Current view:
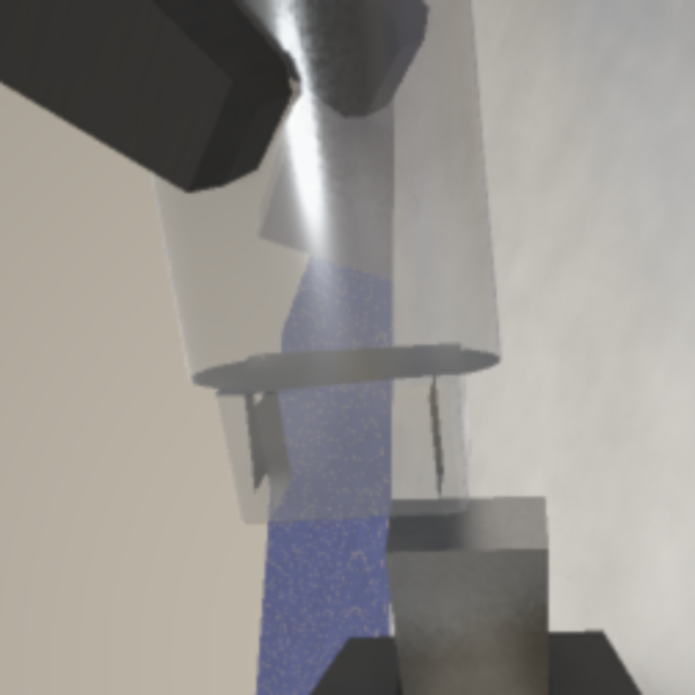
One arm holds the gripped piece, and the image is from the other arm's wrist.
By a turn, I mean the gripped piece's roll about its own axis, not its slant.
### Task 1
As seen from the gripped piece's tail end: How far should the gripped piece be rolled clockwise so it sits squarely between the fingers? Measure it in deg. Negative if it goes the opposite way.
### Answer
24

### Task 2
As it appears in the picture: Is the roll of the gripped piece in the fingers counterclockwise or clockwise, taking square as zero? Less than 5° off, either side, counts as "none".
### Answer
counterclockwise

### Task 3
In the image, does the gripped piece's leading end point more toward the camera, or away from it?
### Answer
away

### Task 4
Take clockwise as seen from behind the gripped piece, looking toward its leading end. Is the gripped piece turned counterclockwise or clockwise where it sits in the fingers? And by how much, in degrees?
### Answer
counterclockwise, 24°

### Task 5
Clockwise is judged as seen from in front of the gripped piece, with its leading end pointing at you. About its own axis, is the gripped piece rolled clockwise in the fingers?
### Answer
yes
